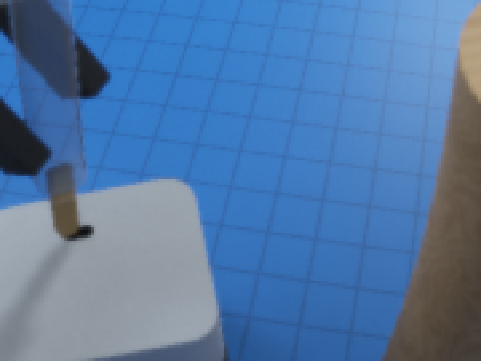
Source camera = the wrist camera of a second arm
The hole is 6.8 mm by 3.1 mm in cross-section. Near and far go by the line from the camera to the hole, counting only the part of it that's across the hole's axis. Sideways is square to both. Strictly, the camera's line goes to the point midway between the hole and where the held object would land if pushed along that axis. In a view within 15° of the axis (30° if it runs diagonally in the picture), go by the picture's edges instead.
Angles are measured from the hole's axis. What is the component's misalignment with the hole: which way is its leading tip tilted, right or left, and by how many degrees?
Left, 9.0 degrees

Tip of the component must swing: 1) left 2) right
2

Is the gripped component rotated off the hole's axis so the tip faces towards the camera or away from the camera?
Towards

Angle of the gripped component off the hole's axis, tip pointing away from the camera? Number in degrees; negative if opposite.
-7.7

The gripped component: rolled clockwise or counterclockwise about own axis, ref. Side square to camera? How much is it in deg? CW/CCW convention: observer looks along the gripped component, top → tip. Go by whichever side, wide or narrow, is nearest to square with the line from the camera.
Unclear from this view: probably between 4.0° counterclockwise and 33.0° counterclockwise. A closer look or another angle would help.

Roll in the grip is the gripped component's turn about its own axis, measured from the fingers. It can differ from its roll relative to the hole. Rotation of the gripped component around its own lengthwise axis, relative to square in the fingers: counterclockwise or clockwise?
Clockwise

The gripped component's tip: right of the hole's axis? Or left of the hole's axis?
Left

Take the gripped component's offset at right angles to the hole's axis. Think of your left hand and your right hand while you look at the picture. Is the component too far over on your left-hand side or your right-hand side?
It's too far over on the left-hand side.

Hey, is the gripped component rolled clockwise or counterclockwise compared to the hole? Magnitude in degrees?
Unclear from this view: somewhere between 8.0° counterclockwise and 37.0° counterclockwise. I'd look again from closer, or from another side.

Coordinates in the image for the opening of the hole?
(78, 232)

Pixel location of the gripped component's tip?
(68, 233)

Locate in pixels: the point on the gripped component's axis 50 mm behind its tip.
(45, 59)

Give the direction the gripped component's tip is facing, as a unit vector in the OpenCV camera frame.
[-0.09, 0.74, 0.67]

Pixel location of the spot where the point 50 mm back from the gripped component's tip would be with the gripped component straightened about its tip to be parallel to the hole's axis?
(15, 91)

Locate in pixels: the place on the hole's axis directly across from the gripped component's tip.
(77, 229)

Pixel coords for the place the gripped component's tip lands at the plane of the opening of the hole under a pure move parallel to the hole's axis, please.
(69, 236)
